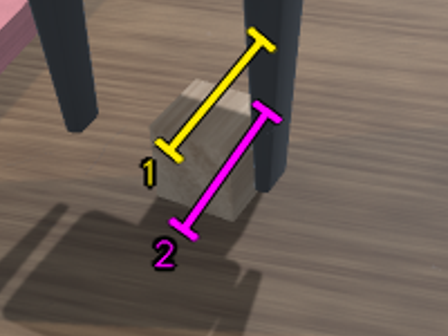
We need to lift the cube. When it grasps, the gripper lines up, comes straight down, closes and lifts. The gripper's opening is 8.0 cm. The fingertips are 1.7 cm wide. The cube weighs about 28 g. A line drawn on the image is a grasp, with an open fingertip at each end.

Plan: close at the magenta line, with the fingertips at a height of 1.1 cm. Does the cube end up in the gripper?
Yes.
